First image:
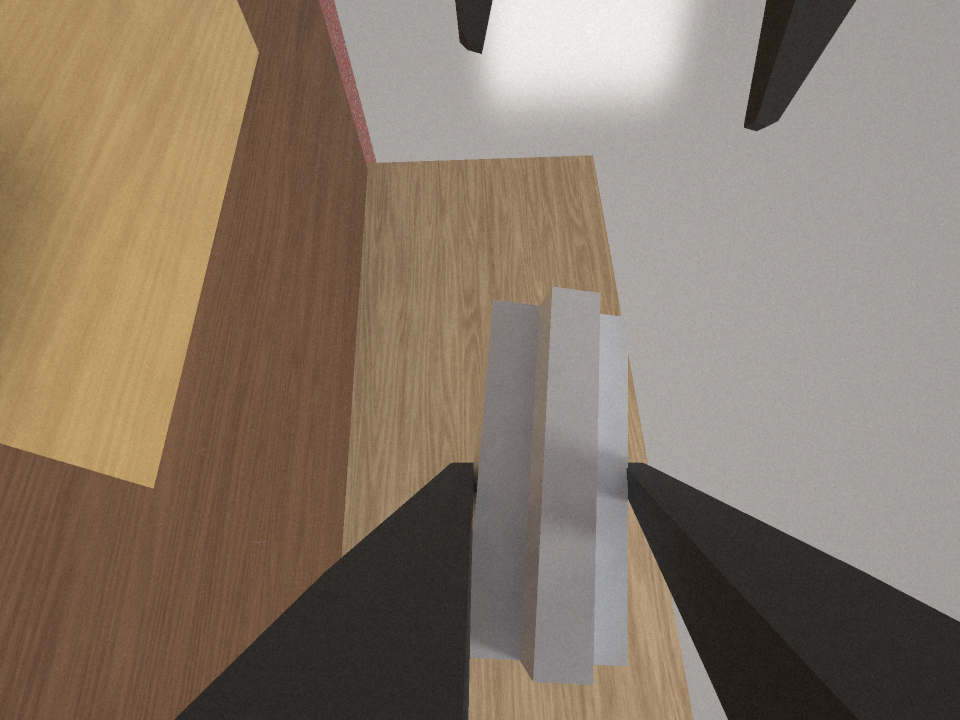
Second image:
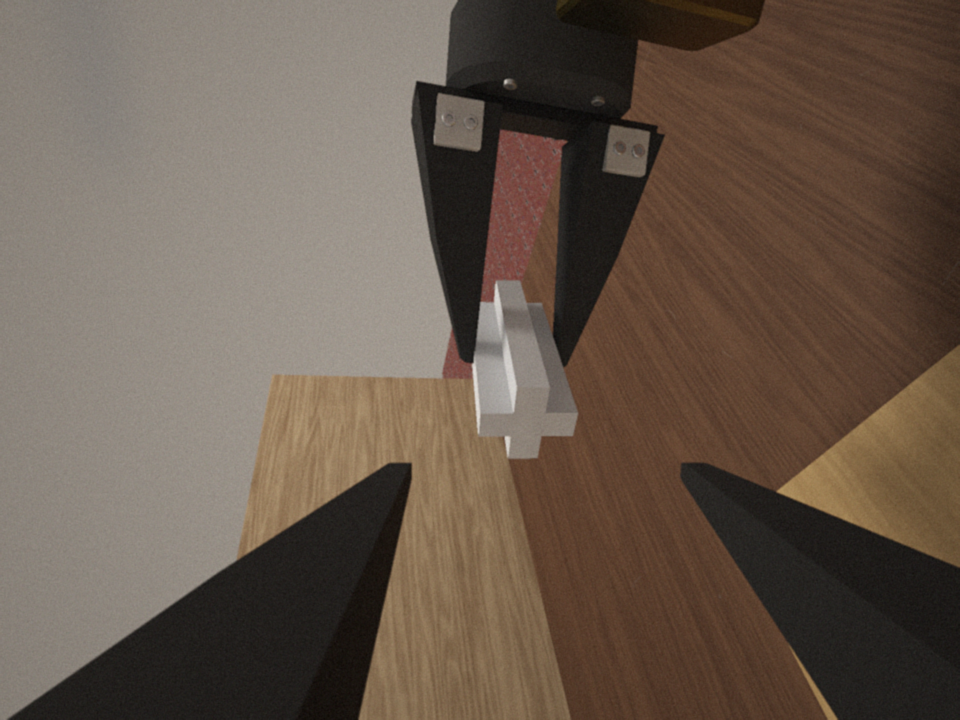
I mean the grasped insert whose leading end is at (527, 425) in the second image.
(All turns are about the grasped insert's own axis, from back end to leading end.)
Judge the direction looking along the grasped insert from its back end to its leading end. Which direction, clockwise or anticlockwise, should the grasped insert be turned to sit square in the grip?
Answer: Anticlockwise
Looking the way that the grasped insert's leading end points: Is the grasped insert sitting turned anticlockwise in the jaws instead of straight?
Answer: No
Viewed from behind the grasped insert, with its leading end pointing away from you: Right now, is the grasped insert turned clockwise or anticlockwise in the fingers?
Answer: Clockwise
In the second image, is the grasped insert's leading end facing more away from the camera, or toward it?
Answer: Toward
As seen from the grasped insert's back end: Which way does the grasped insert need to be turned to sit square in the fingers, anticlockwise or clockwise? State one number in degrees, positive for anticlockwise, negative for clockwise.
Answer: 7
